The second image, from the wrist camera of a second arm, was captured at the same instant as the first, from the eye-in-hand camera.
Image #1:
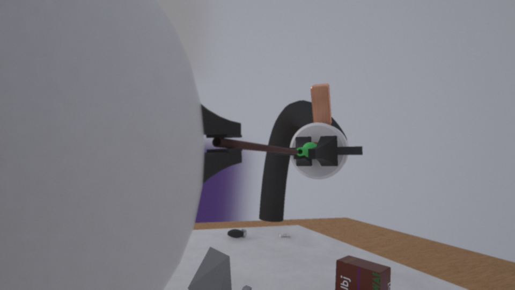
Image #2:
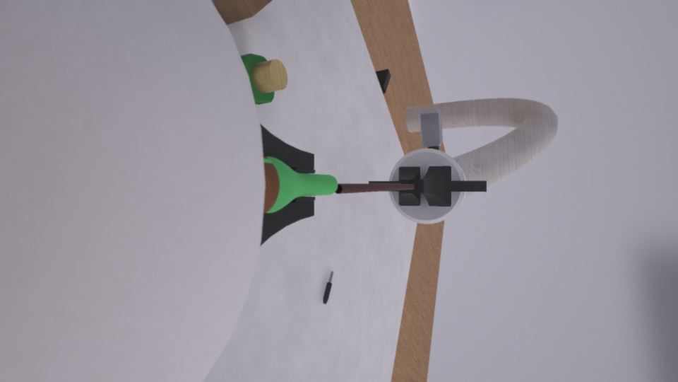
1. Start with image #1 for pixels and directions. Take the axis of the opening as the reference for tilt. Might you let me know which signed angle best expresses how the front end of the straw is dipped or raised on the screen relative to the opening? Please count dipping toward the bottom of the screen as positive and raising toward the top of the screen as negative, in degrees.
+4°

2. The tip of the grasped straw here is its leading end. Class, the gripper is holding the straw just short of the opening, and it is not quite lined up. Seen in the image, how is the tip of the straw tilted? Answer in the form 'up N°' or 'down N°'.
down 4°

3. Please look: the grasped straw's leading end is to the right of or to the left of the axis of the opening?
Left

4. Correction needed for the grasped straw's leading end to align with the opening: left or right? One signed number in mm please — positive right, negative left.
1.9

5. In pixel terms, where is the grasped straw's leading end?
(295, 151)

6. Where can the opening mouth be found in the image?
(300, 151)

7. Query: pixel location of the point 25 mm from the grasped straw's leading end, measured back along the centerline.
(289, 151)

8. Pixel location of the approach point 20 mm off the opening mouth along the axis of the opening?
(295, 152)

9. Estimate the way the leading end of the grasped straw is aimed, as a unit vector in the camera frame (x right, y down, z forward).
[0.34, 0.07, 0.94]

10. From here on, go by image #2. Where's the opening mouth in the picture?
(328, 184)

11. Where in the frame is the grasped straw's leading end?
(338, 188)

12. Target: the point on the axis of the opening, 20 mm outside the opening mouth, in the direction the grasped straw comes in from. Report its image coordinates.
(343, 184)

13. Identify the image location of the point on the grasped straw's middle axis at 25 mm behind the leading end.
(357, 188)

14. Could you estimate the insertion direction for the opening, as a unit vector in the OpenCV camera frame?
[-0.34, 0.00, -0.94]

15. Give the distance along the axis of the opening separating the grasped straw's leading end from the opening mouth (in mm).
11.4

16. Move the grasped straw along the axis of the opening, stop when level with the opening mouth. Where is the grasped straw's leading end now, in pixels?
(329, 189)

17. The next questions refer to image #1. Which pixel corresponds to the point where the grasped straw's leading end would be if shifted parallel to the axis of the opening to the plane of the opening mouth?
(298, 151)
